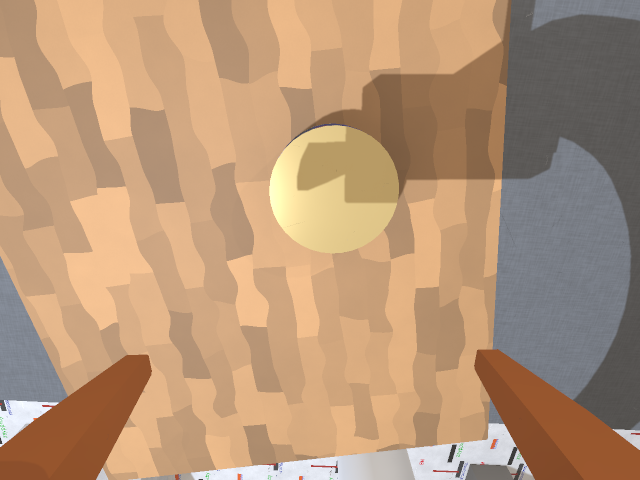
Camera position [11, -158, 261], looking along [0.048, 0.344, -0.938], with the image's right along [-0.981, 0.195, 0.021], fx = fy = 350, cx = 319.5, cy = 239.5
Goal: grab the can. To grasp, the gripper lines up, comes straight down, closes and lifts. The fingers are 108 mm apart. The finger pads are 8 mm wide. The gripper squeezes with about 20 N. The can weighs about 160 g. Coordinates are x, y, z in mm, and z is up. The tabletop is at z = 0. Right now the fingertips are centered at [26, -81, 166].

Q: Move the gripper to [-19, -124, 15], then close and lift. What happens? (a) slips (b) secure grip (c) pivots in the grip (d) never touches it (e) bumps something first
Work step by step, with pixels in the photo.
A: Open fingertips: [285, 152] and [441, 152]
Their height above the table: 15 mm
Way in: a finger hits the can at [276, 161].
Answer: e

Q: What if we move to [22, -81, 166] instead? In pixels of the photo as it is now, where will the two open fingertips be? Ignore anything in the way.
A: [160, 361] and [485, 356]

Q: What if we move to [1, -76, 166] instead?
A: [228, 363] and [550, 358]

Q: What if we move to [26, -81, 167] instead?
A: [148, 366] and [477, 361]

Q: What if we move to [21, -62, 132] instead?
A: [210, 345] and [455, 342]
